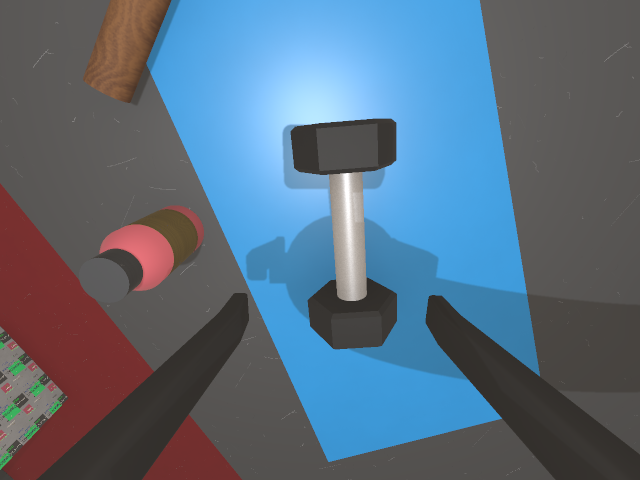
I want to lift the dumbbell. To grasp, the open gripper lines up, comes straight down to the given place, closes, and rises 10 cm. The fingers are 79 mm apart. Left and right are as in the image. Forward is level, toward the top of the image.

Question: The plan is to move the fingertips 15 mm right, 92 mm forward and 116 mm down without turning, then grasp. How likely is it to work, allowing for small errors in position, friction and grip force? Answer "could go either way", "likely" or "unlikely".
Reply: unlikely

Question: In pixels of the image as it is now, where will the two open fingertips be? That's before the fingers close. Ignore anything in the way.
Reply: (295, 105) and (409, 106)

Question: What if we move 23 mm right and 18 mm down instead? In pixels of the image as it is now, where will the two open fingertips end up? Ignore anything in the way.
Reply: (302, 289) and (462, 291)

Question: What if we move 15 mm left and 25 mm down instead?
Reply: (229, 282) and (382, 284)

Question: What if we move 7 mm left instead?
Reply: (233, 307) and (411, 309)

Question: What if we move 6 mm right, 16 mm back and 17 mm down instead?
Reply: (269, 317) and (425, 319)
